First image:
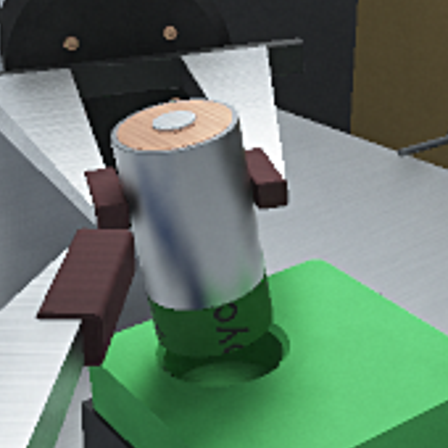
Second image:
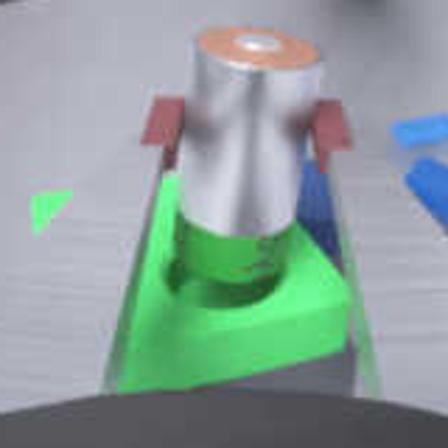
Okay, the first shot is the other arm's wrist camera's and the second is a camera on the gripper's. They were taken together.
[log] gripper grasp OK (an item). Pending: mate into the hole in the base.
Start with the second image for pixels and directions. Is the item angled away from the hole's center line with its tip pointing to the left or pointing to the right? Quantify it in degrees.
6 deg left
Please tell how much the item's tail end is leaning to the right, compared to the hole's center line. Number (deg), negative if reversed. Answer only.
6
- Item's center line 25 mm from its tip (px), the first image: (199, 246)
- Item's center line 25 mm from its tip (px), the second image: (240, 172)
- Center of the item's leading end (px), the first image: (215, 323)
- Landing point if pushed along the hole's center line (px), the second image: (228, 269)
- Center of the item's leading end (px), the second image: (229, 247)
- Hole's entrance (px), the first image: (223, 347)
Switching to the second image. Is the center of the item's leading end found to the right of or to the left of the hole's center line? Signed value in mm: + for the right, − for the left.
1.8
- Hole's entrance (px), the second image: (223, 268)
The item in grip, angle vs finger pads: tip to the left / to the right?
Left
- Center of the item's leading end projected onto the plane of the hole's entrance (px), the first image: (216, 347)
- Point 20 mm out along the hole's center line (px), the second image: (222, 211)
